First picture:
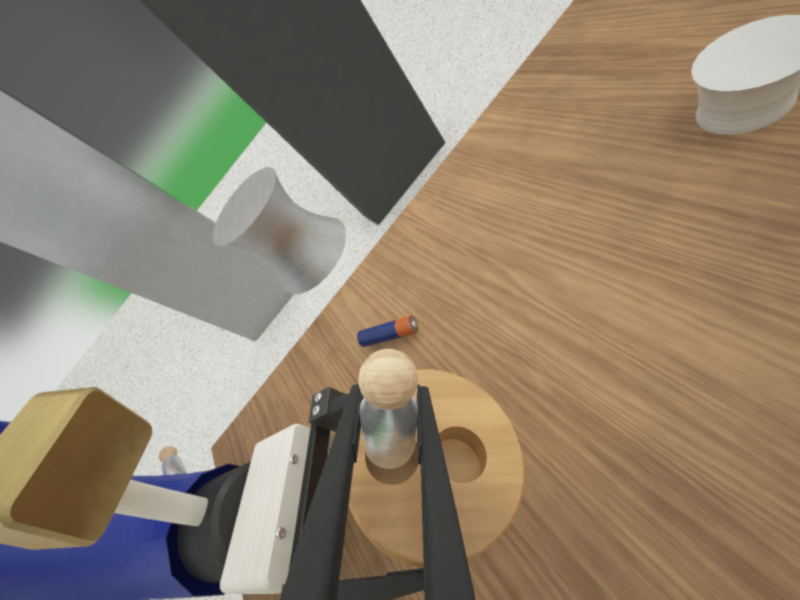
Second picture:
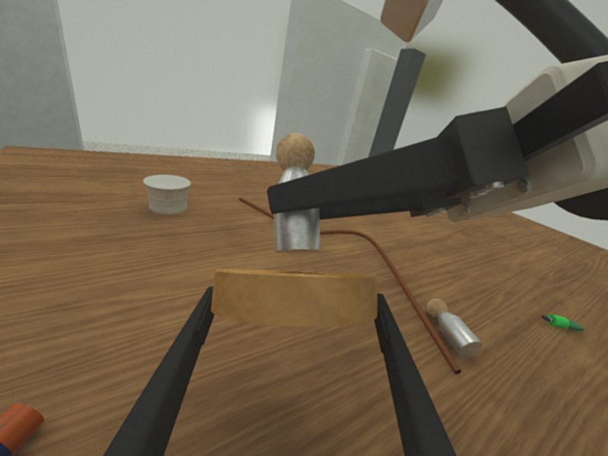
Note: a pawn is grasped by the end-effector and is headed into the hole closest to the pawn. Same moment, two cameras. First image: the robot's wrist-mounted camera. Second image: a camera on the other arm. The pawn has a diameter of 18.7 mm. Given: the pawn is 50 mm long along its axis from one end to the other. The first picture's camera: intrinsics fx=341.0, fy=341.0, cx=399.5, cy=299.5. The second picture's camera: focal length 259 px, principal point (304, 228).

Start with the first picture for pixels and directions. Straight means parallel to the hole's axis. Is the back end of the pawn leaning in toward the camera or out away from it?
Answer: away
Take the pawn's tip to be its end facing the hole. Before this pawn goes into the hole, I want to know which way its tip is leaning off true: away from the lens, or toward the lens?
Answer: Toward the lens
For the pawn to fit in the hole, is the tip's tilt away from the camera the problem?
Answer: No
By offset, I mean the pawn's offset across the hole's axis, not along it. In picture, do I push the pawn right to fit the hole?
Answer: Yes
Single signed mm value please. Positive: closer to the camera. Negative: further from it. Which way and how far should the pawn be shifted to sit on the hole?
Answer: 1.5
